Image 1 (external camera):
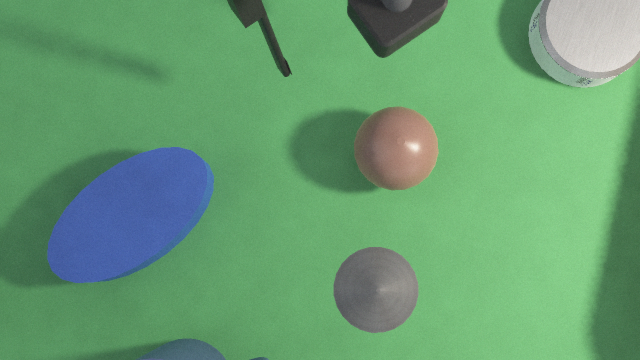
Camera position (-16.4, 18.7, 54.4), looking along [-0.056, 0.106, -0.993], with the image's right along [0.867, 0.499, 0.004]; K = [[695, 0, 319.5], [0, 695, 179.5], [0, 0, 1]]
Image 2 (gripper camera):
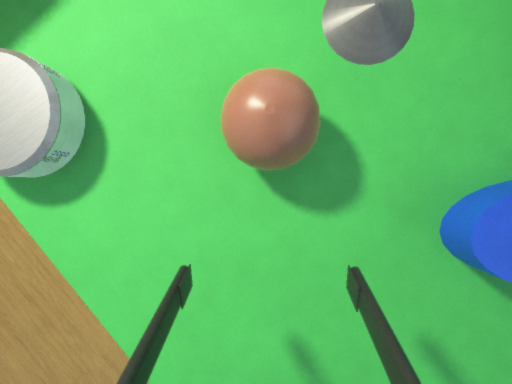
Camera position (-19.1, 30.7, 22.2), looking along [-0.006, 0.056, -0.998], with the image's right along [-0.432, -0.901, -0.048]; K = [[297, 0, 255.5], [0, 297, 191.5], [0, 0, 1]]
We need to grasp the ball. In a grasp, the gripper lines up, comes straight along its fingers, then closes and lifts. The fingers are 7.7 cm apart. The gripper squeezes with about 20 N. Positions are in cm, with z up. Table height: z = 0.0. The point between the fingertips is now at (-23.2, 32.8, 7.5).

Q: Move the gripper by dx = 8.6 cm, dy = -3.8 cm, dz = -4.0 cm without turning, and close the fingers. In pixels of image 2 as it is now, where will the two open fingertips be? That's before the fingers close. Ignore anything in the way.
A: (202, 107) and (326, 105)

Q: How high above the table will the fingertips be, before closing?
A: 3.5 cm

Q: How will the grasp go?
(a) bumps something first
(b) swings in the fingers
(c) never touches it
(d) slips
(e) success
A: e
